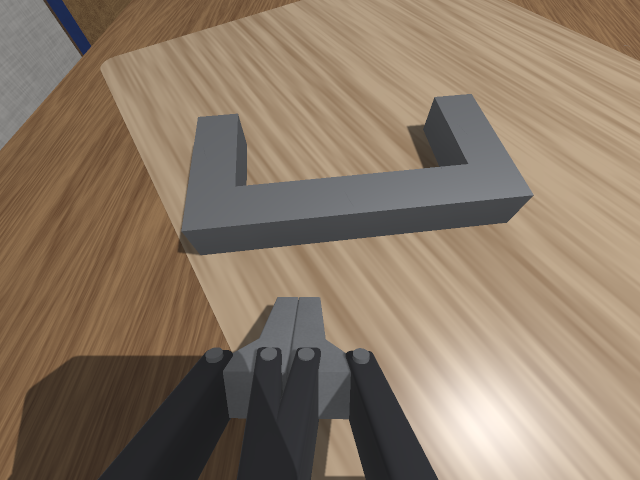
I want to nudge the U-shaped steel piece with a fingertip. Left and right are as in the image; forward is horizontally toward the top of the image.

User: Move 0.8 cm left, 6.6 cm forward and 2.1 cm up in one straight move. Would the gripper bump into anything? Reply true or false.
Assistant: true
